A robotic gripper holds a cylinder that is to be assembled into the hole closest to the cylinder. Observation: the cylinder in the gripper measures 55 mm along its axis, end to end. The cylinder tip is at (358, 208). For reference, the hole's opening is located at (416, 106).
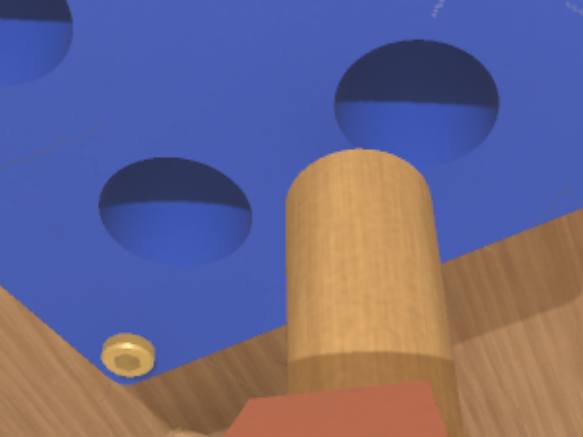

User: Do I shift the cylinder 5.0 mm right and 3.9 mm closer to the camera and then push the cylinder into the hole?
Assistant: Not yet. Swing the cylinder's rear end 4° left and 5° farther from the camera, pivoting on its tip. Then make that move, and guide it straight in.
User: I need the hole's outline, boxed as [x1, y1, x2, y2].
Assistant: [334, 40, 498, 167]
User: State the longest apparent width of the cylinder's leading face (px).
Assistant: 146 px
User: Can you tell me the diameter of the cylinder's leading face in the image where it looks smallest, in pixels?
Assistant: 113 px
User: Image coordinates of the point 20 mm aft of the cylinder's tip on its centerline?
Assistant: (371, 378)
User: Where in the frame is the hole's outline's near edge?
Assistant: (418, 39)
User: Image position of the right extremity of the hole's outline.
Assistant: (498, 107)
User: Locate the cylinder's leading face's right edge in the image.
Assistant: (431, 205)
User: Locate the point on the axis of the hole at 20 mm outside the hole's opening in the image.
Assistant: (419, 274)
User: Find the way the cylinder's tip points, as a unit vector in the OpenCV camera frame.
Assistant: [-0.07, -0.70, 0.71]
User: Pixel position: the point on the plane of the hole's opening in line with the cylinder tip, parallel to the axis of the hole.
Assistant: (360, 141)
